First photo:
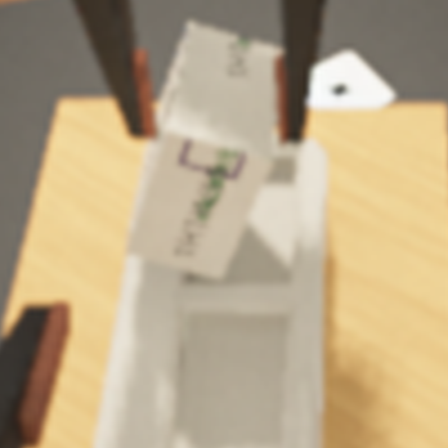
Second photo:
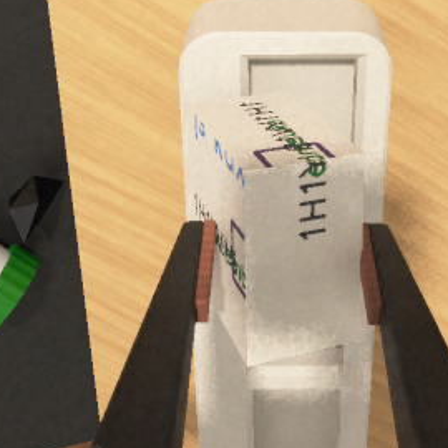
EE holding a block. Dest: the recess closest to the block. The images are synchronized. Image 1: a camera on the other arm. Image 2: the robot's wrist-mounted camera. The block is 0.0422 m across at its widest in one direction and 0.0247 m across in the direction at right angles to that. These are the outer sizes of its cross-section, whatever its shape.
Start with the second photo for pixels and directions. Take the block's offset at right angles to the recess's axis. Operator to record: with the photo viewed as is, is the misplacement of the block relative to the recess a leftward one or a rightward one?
Leftward
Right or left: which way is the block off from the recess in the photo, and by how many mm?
Left, 15 mm
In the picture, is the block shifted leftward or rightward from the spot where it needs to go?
It's shifted leftward.
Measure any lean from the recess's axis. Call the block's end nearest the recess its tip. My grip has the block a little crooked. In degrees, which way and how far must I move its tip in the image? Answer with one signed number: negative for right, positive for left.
-20°
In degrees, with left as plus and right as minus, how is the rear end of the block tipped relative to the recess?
-20°
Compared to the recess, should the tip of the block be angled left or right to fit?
Right.
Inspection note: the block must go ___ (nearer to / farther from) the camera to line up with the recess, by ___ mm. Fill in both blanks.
Nearer to, 6 mm
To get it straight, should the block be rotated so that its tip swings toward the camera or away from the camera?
Toward the camera
